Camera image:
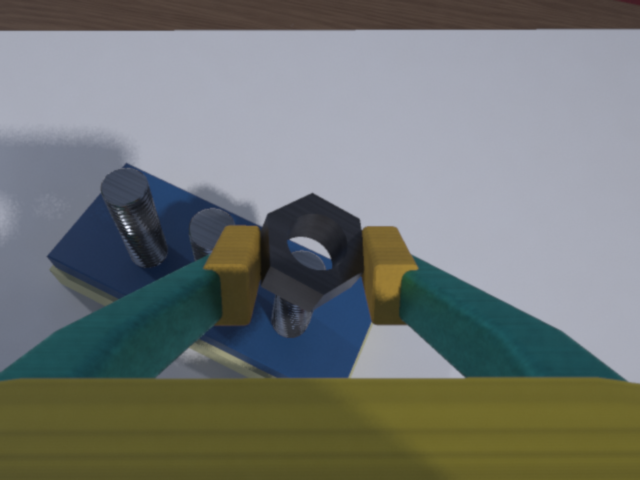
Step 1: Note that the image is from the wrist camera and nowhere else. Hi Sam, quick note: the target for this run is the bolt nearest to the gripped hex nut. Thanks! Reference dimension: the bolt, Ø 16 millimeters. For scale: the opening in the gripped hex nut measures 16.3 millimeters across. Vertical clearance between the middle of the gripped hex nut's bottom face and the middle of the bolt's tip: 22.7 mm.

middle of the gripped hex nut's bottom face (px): (304, 262)
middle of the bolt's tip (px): (303, 270)
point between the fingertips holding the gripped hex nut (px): (311, 251)
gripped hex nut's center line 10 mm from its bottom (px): (314, 247)
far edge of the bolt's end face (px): (308, 252)
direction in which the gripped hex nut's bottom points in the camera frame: [-0.28, 0.45, 0.85]
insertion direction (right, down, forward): [-0.14, 0.46, 0.88]
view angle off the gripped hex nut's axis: 29°
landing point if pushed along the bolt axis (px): (296, 292)
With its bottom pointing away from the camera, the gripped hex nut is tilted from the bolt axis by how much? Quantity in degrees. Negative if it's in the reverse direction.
-2
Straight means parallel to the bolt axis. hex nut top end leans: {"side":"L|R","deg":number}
{"side":"R","deg":8}
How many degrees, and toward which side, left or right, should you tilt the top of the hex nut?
8 degrees, left
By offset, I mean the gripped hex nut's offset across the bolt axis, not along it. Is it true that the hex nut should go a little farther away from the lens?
Yes
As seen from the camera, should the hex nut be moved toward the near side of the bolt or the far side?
far
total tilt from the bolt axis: 9°
